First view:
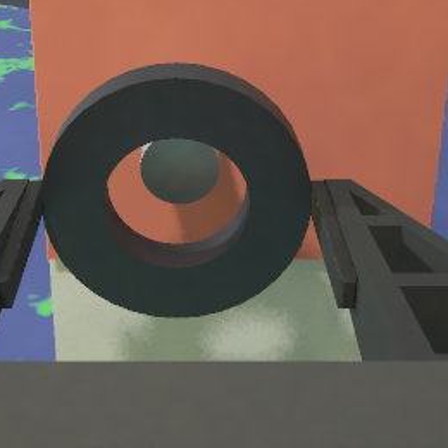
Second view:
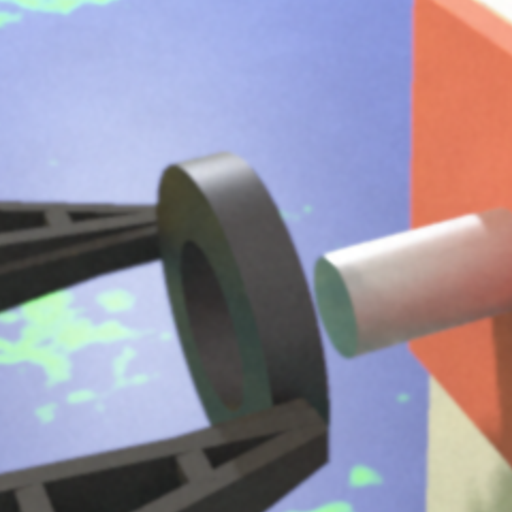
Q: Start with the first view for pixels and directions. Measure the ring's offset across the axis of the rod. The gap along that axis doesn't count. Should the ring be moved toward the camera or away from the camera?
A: away from the camera
